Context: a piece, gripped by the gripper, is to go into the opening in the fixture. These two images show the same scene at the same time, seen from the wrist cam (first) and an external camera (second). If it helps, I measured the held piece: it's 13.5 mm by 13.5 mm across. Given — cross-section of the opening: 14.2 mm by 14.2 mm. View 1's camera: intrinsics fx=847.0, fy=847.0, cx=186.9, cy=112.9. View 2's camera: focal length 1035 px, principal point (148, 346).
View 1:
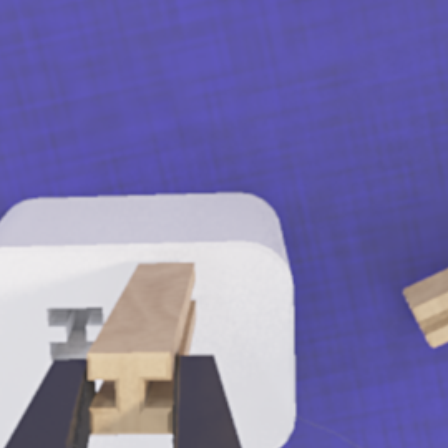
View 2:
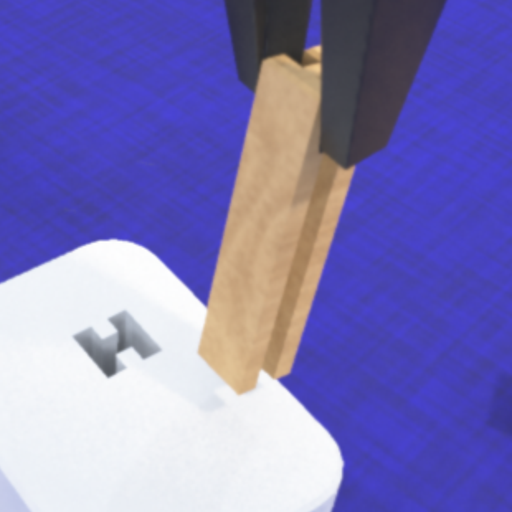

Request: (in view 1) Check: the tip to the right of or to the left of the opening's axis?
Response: Right

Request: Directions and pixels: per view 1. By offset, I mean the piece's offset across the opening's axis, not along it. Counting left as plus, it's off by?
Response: -19 mm

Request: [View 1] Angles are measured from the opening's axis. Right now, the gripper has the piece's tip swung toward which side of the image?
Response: Right
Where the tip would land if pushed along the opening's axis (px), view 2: (238, 387)

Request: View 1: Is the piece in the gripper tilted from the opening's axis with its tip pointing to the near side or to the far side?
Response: Far side

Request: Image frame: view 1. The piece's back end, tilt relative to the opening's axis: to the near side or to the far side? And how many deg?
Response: 7.3° to the near side
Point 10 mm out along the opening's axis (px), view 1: (69, 352)
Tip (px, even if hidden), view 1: (168, 289)

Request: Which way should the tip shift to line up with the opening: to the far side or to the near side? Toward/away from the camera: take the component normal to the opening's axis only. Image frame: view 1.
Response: Far side
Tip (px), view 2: (242, 365)
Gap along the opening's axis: 7 mm
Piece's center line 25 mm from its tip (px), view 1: (156, 320)
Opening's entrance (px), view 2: (117, 343)
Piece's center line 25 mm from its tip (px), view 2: (268, 270)
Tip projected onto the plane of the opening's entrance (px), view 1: (169, 278)
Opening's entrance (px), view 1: (76, 334)
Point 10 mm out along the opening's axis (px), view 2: (117, 311)

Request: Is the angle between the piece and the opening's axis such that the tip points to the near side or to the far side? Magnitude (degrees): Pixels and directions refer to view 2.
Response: 6.5° to the near side

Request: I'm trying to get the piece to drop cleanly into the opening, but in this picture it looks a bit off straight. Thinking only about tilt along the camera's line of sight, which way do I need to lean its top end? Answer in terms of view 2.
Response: Toward the camera
